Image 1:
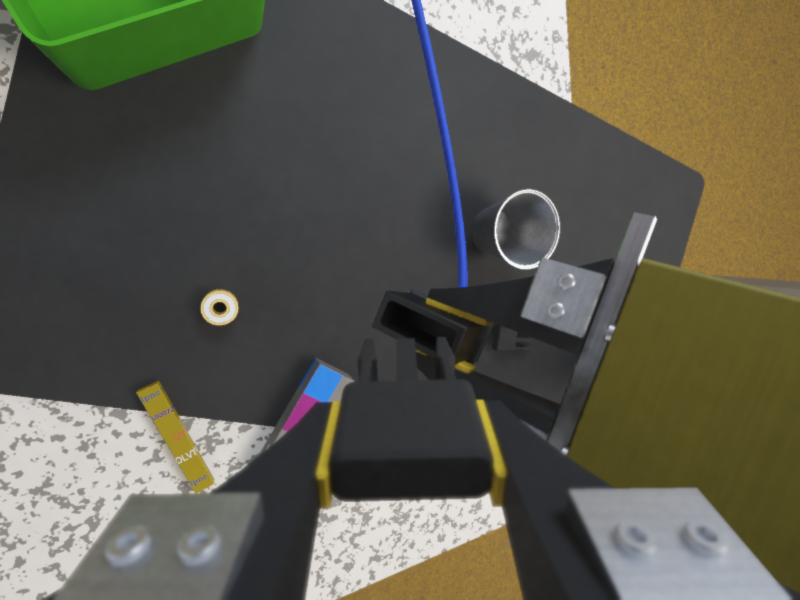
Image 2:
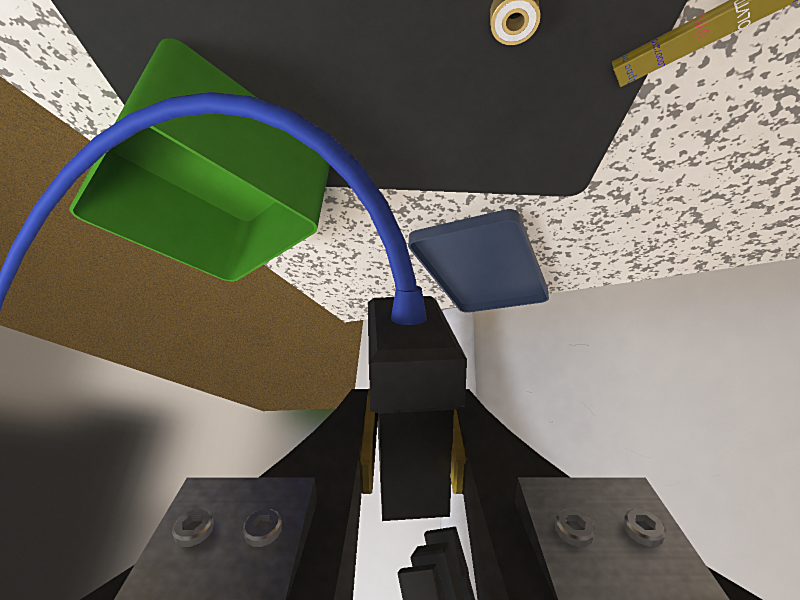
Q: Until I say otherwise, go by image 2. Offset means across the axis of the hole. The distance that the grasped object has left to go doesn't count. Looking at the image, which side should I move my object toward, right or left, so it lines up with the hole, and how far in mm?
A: Left, 4.6 mm
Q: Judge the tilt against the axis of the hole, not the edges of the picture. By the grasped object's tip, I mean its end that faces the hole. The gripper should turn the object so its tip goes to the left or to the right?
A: So the tip goes to the right.
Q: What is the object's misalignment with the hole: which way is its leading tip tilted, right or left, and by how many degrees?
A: Left, 16 degrees
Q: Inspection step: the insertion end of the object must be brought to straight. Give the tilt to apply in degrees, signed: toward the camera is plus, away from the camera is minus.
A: 28°
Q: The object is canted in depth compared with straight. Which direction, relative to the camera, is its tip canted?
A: Away from the camera
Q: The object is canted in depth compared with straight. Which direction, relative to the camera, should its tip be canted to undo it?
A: Toward the camera
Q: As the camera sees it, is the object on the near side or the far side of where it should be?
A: the near side
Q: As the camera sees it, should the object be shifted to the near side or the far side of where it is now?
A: the far side
